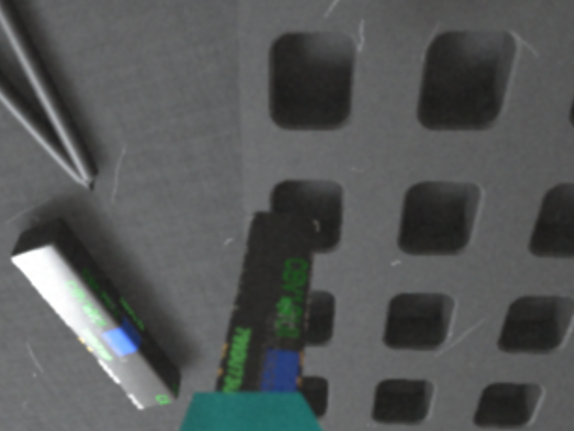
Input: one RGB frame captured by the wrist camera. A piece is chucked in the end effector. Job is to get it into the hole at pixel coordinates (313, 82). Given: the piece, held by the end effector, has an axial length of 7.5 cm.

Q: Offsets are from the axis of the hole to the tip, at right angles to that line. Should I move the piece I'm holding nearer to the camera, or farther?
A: I should move it nearer.
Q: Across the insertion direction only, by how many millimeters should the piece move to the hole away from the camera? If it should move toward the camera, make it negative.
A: -13 mm
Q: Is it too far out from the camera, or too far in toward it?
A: Too far out from the camera, 13 mm.
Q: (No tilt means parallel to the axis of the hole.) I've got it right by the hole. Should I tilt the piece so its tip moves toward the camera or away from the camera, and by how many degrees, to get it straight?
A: Tip toward the camera, 3°
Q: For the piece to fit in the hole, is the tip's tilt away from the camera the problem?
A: Yes
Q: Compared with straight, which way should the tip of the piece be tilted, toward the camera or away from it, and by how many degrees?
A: Toward the camera, 3°
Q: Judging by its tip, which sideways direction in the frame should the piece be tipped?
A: Left
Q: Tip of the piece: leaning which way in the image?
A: Right
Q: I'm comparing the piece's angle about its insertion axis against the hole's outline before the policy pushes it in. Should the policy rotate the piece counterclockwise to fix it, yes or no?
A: Yes.
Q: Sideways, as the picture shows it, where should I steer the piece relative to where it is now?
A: Further right
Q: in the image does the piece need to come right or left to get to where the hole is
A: right
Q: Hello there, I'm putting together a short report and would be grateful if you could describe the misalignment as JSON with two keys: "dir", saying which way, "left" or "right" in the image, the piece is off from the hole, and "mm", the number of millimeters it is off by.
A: {"dir": "left", "mm": 5}
